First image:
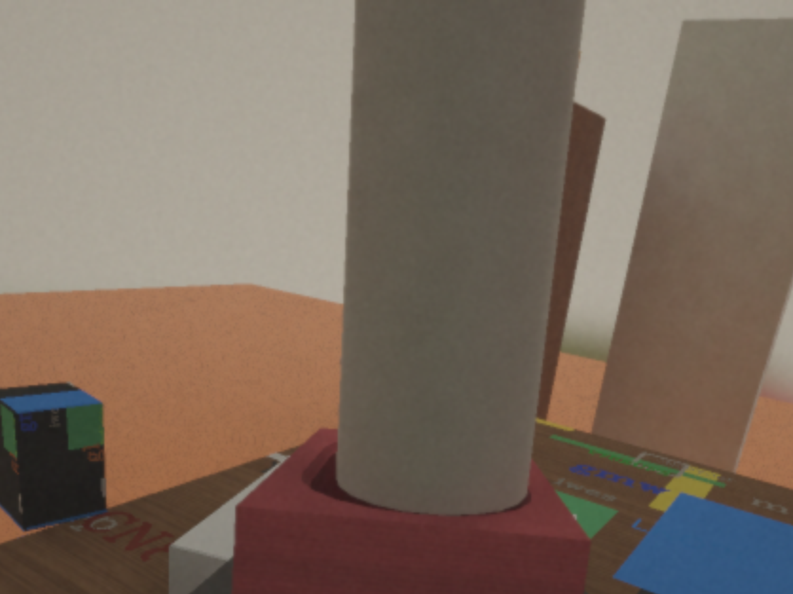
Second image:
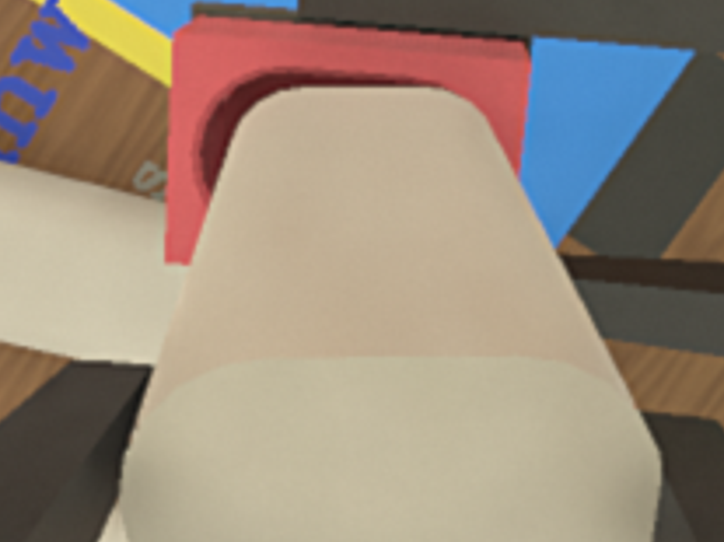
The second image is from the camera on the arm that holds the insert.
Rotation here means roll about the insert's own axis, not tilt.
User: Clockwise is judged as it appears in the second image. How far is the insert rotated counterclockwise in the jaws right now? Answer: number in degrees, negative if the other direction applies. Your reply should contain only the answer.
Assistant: 4.4
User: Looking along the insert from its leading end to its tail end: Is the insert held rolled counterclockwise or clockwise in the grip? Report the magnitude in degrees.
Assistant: 4.4° clockwise
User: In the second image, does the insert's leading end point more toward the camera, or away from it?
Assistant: away
